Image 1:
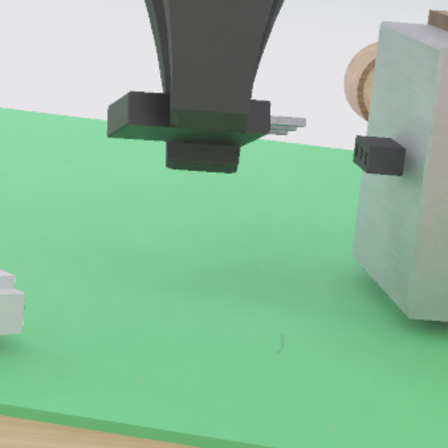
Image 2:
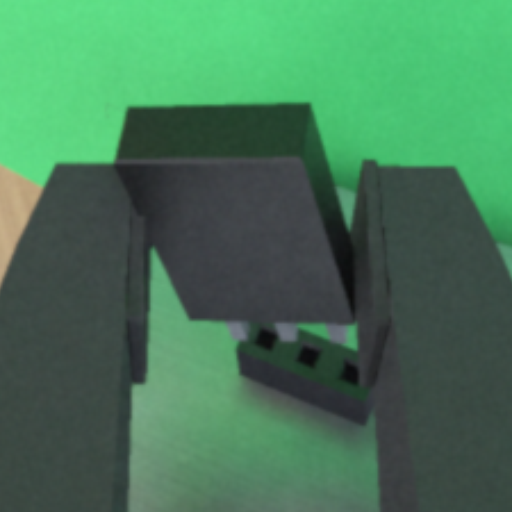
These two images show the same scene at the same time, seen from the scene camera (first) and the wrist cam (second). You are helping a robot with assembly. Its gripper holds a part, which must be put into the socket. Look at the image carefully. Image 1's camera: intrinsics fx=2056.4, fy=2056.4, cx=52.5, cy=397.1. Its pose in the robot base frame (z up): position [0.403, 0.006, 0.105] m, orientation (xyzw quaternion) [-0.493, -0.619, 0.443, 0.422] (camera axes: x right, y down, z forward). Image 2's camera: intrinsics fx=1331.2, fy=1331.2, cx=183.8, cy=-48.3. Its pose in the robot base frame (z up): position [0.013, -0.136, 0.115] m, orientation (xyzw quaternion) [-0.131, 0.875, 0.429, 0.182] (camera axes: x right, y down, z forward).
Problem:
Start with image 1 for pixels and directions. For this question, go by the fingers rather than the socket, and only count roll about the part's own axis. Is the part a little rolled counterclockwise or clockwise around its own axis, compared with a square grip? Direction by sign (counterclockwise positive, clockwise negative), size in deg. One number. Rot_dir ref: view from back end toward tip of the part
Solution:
-9

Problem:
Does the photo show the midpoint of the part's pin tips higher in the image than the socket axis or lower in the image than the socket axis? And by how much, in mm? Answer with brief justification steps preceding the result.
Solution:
Tip at (295, 126), socket at (361, 153)
Gap along the axis ≈ 12.8 mm
Pushed straight in, it lands at (363, 132)
Its miss has a component of 21.6 px up in the image
Scale that way ≈ 5.4 px/mm
Offset = 21.6 / 5.4 = 4.0 mm
Final answer: higher, 4.0 mm

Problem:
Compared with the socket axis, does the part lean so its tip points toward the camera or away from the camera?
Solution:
away

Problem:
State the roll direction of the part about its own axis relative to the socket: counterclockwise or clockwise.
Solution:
counterclockwise

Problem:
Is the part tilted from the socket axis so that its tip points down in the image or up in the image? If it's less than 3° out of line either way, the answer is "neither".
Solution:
neither

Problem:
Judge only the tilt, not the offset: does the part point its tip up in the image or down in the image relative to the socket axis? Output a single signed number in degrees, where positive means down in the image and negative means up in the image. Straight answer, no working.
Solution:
-1

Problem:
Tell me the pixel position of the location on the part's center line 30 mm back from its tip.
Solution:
(140, 116)

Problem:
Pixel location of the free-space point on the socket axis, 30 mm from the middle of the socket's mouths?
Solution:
(202, 140)

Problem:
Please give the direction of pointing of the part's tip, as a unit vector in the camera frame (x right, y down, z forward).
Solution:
[0.98, 0.04, 0.21]

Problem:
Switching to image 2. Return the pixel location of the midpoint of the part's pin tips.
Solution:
(289, 334)

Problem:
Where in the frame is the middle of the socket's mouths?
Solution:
(307, 354)

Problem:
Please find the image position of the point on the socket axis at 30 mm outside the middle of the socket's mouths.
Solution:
(299, 214)

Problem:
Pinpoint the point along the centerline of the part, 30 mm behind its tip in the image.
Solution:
(222, 161)

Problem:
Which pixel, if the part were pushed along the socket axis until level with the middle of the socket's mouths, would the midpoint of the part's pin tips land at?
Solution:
(294, 387)
